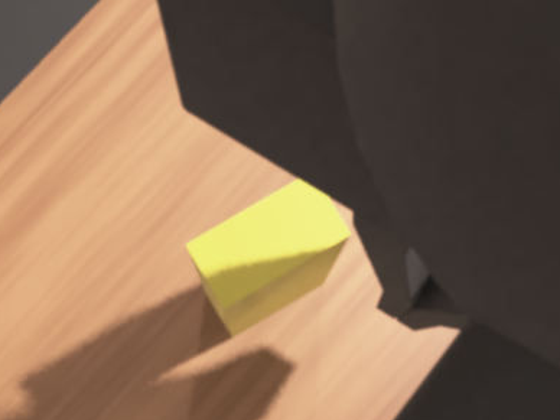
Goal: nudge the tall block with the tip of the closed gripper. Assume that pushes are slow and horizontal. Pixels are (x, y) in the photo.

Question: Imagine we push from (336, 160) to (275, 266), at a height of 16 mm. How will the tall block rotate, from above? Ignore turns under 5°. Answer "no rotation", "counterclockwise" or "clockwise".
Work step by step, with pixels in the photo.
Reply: In the photo, it goes mostly down.
The center of mass is at (266, 268). Projected to the push's height, it's at (265, 282).
The push's line passes through the center of mass.
Pushing down, through the center of mass, slides it with almost no turn.
Answer: no rotation
